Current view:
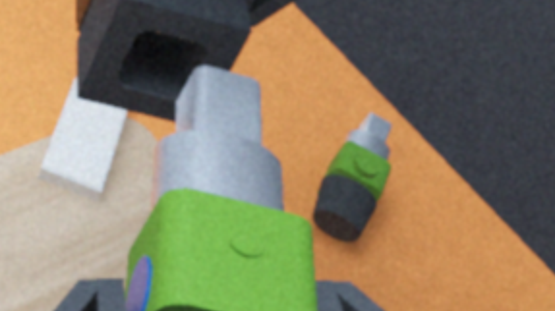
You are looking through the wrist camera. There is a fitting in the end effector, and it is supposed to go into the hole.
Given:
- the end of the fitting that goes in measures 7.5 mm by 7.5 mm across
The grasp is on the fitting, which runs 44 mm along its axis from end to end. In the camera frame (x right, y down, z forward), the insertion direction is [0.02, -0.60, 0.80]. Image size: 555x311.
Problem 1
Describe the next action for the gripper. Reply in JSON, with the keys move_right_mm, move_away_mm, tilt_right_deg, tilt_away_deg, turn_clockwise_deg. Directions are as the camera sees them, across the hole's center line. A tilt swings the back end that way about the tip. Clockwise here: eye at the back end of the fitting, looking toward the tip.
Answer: {"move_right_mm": -5.6, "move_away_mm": -2.0, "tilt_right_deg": 7, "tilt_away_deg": -7, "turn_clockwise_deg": 2}
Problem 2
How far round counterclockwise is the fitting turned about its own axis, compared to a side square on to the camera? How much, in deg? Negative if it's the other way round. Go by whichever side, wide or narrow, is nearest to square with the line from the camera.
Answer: -20
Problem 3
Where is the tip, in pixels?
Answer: [218, 92]
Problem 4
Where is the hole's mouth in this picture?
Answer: [161, 65]
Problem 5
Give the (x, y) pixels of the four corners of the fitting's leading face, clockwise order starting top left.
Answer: [197, 61], [264, 79], [238, 122], [173, 105]
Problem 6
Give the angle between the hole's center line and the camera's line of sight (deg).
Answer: 40
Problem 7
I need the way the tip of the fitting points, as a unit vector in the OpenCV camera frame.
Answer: [0.12, -0.70, 0.71]
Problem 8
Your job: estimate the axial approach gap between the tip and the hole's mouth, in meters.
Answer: 0.0032
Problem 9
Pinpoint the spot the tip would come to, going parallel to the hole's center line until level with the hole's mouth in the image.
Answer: [215, 73]
